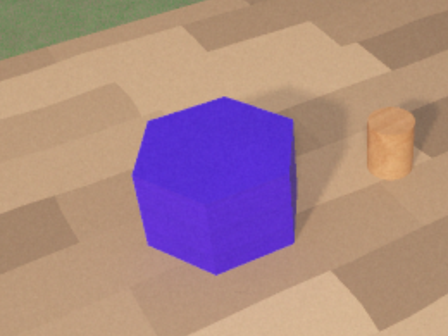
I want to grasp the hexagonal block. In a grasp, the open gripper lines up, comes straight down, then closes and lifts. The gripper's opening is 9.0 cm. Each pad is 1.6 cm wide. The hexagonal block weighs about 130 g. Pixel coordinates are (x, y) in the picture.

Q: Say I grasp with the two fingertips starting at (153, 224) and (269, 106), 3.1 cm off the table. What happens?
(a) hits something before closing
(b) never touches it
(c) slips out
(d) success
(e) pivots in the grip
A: d
